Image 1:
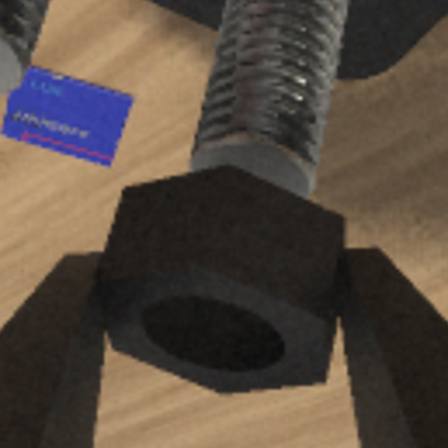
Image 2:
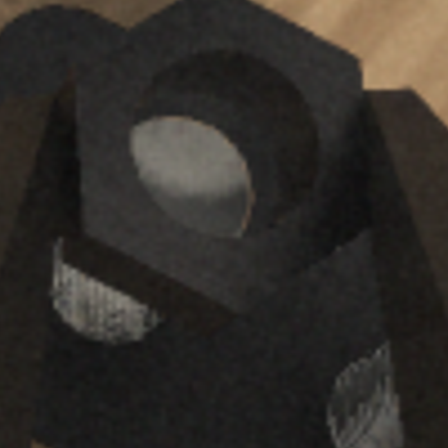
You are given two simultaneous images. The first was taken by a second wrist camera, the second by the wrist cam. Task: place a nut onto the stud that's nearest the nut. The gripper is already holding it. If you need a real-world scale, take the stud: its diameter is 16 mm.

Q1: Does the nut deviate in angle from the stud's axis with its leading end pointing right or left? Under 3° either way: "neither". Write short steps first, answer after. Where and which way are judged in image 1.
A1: Leading end at [237, 236]
10 mm back along its center line: [219, 308]
If it were straight, that would be at [222, 309]
The difference has a component of 3.0 px left
At about 8.83 px/mm, that's 3.0 / 8.83 = 0.3 mm
Its rear end leans asin(0.3 / 10) = 2° that way, so its leading end points right
So: neither
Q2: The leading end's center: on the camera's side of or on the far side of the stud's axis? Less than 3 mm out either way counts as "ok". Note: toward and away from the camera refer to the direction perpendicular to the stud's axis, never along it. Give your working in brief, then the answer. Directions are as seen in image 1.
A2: Image 1: leading end at [237, 236], stud at [250, 179]
Image 2: leading end at [192, 179], stud at [176, 191]
Let g be the gap along the axis, d the offset away from image 1's camera, and s the offset to the right in image 1
s ≈ -0.1 mm
In image 1 it looks 6.8 mm out along the axis: 0.83 g + 0.55 d = 6.8
In image 2 it looks 1.8 mm out along the axis: 0.3 g + 0.84 d - 0.46 s = 1.8
Solving: g = 8.9 mm, d = -1.1 mm
So: ok
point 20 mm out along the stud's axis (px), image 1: [220, 322]
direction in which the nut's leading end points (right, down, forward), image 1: [0.22, -0.83, 0.52]
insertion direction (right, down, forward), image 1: [0.18, -0.84, 0.51]
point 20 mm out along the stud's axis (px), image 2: [215, 136]
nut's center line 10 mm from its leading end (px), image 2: [217, 152]
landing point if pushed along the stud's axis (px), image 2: [176, 201]
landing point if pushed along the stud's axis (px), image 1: [250, 175]
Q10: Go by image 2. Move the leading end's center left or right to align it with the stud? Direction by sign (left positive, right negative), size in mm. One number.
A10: 0.0
